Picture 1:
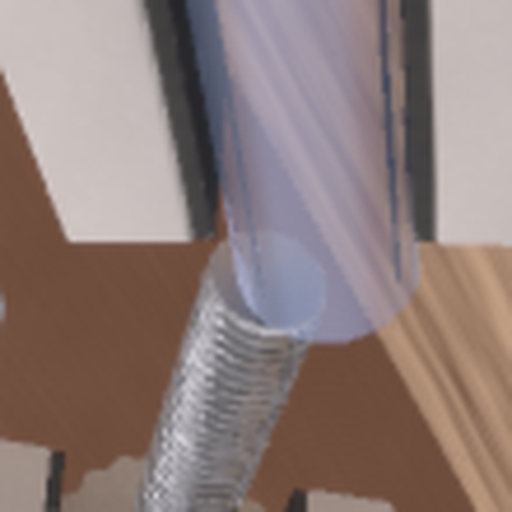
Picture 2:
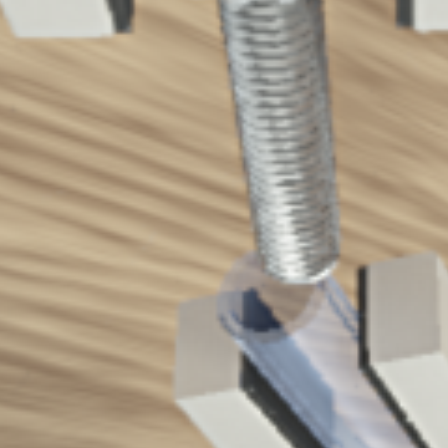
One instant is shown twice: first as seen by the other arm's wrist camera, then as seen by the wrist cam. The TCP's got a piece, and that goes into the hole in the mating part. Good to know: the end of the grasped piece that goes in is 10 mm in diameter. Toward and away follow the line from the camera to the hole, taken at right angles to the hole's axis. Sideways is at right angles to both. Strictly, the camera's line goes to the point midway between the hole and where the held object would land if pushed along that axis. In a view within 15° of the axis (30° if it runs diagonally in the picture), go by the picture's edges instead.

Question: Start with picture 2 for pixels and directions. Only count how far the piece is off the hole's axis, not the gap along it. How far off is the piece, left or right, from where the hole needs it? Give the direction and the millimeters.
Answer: 5 mm right

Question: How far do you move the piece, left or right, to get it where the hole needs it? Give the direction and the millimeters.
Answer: 5 mm left

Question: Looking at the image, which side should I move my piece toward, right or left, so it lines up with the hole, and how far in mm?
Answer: Left, 5 mm

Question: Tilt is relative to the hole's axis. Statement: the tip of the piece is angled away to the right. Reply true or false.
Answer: false

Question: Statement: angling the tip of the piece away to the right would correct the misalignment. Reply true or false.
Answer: true

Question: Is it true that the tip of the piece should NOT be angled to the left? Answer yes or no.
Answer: yes
